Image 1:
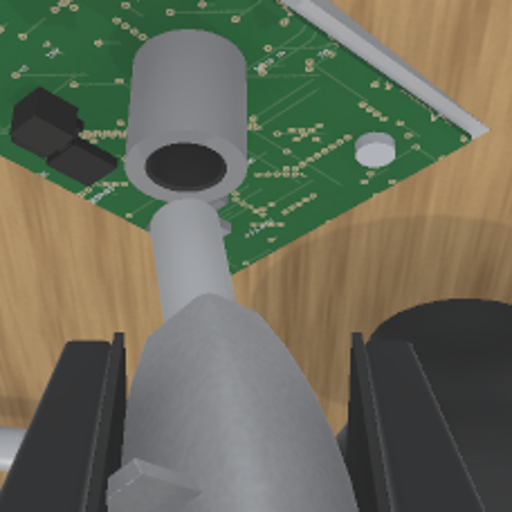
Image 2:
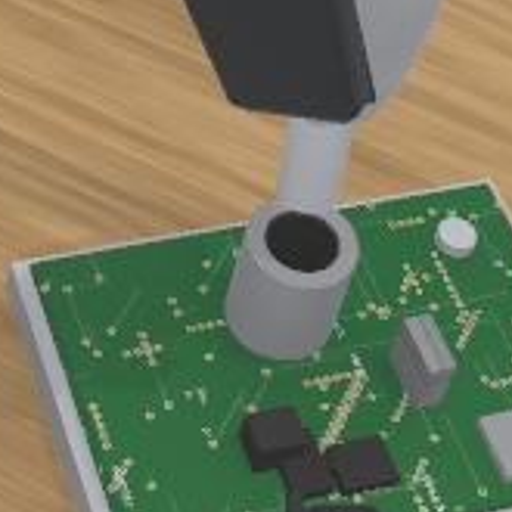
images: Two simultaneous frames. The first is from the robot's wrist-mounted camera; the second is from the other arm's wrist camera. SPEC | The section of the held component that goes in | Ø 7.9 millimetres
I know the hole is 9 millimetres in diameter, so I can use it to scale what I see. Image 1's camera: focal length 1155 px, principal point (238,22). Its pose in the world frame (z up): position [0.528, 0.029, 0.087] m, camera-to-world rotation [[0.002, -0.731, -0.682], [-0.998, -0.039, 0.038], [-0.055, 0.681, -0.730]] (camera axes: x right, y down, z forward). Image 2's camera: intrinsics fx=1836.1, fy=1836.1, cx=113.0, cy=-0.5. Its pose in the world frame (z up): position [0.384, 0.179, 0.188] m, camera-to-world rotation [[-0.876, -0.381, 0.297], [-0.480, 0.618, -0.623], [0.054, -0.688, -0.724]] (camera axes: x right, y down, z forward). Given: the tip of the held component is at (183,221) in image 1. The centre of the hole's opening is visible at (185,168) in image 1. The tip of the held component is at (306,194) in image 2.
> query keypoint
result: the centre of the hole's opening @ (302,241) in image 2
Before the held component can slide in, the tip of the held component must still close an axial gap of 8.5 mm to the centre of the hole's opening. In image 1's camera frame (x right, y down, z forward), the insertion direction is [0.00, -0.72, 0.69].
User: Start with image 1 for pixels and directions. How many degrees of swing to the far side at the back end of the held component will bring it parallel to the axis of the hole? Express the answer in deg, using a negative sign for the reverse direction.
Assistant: 7
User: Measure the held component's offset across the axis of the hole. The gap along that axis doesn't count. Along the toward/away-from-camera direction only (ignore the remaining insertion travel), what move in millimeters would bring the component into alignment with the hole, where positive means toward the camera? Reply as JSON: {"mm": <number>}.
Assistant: {"mm": -1.4}
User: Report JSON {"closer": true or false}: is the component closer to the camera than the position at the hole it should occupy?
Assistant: {"closer": true}
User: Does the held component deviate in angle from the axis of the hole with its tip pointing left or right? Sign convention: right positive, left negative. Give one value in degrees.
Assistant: -9
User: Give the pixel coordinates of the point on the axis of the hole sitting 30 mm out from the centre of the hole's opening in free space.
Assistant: (176,405)
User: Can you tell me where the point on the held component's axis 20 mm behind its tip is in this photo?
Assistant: (210,371)
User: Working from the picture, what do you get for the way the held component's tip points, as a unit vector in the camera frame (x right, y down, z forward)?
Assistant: [-0.17, -0.63, 0.76]
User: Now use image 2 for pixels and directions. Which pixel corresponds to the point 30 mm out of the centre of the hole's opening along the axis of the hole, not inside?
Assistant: (353,85)
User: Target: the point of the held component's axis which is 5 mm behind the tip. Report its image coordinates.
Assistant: (313,163)
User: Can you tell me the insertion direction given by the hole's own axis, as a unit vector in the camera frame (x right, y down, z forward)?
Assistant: [-0.13, 0.70, 0.70]
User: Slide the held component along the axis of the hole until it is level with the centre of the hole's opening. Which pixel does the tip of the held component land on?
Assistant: (293,236)
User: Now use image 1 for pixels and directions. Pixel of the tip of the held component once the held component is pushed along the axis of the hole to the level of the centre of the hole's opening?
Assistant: (186,161)
